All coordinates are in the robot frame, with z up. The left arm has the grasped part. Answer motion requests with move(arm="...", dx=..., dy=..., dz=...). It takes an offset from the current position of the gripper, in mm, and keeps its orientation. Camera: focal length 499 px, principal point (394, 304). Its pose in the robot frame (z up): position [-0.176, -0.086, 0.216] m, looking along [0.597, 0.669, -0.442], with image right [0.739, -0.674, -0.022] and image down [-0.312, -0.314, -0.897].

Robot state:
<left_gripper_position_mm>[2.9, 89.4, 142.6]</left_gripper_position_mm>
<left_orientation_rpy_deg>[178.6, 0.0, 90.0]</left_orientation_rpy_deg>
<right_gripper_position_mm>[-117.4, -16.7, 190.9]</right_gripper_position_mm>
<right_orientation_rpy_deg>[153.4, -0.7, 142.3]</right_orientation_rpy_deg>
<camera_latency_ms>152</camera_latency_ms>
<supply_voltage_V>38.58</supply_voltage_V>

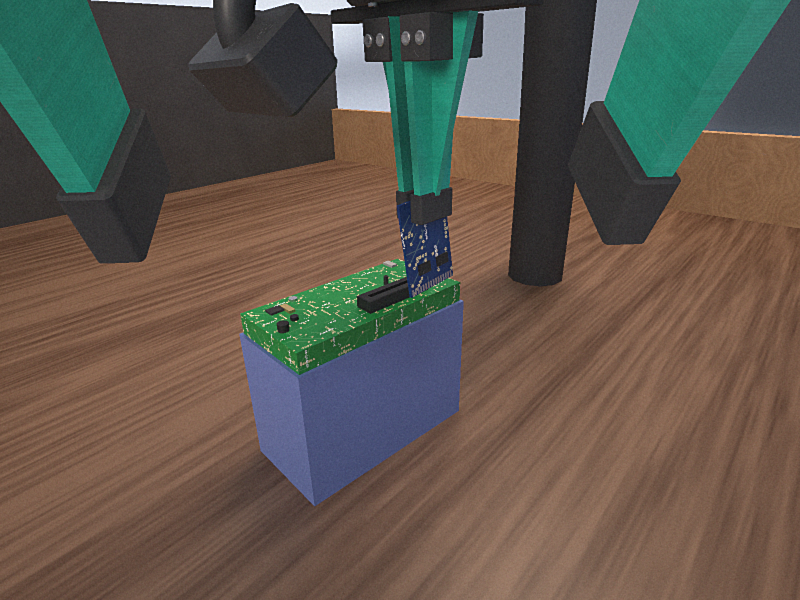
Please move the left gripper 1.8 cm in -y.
move(arm="left", dx=0.0, dy=-18.0, dz=0.0)
